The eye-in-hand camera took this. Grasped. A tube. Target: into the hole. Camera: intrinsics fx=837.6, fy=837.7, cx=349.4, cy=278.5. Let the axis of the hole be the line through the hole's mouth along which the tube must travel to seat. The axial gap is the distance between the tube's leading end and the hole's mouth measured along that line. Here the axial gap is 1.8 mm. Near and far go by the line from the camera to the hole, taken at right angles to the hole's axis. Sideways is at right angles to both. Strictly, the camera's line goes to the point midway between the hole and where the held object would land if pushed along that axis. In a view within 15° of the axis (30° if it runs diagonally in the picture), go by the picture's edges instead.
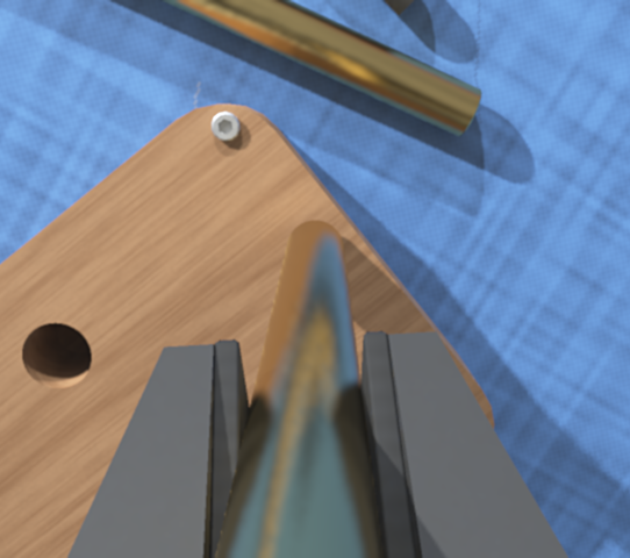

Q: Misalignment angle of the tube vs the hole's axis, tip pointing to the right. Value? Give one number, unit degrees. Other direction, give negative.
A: 2
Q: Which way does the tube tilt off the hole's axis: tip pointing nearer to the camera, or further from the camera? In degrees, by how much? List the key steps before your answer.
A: If it were straight, the tube would be seen about 10° from end-on
It's seen about 11° from end-on
Its tail end leans 11 - 10 = 1° further from the camera, so its tip points nearer to the camera
So: nearer, 1°
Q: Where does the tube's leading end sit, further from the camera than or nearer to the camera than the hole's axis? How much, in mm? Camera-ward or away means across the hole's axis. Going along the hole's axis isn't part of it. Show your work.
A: Tip at (315, 248), hole at (57, 355)
Gap along the axis ≈ 1.8 mm
Pushed straight in, it lands at (314, 246)
Its miss has a component of 212.4 px nearer to the camera
Scale that way ≈ 6.07 px/mm
Offset = 212.4 / 6.07 = 35.0 mm
So: nearer, 35.0 mm
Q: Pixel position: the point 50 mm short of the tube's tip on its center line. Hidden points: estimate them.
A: (310, 343)
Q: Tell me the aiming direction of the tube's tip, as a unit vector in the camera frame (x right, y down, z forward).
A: [-0.03, -0.22, 0.97]
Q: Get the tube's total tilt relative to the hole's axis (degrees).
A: 2°
